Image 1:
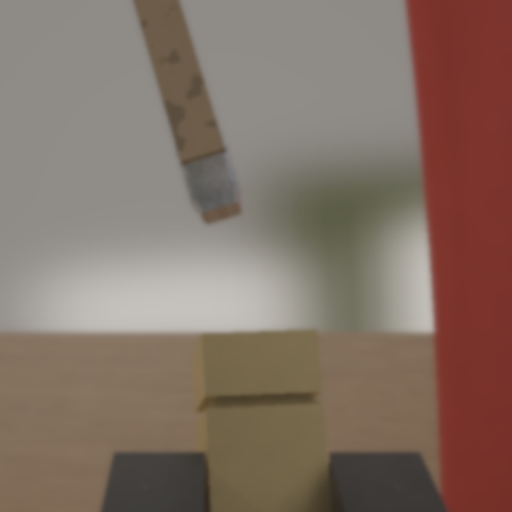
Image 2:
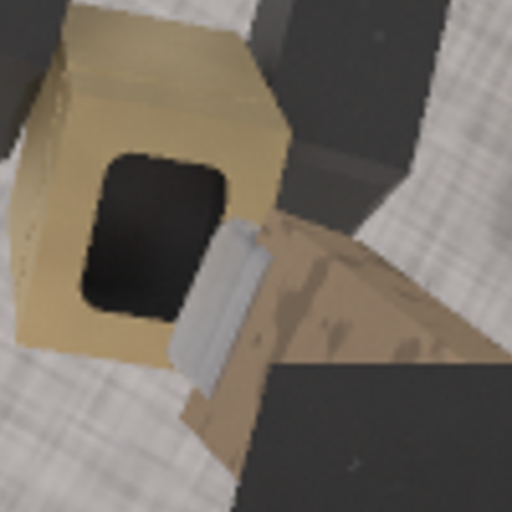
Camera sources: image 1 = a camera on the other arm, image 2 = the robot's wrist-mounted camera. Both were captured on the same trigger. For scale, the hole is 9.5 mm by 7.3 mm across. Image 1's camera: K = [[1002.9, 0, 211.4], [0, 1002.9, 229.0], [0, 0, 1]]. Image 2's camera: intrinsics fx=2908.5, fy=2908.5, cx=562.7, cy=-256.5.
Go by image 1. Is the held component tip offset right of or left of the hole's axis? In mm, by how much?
2.6 mm left
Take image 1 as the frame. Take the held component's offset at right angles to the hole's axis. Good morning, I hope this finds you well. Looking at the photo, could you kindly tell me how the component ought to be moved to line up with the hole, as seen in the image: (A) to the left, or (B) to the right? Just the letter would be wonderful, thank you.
B
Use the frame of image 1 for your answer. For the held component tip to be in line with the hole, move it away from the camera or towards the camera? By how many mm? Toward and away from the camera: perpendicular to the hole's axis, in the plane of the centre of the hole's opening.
1.9 mm away
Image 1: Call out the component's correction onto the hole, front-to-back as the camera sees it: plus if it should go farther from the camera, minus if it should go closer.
+1.9 mm
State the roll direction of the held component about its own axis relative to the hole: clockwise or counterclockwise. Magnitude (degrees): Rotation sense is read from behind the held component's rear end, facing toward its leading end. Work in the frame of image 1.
11.9° clockwise
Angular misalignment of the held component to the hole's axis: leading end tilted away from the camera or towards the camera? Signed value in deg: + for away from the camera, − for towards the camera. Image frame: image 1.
2.9
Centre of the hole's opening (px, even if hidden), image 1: (251,342)
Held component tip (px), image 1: (221,213)
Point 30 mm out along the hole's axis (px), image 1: (236,108)
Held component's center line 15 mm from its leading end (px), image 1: (187,101)
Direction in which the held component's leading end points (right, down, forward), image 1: [0.28, 0.93, -0.24]
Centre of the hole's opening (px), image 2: (154,238)
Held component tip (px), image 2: (233,294)
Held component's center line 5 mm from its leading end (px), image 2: (264,322)
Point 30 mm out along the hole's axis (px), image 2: (196,400)
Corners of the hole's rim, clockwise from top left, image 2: (109,147), (234,170), (199,327), (74,306)
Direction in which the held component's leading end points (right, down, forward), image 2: [-0.42, -0.12, 0.90]
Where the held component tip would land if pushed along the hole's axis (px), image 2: (208,220)
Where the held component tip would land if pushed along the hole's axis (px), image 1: (228,341)
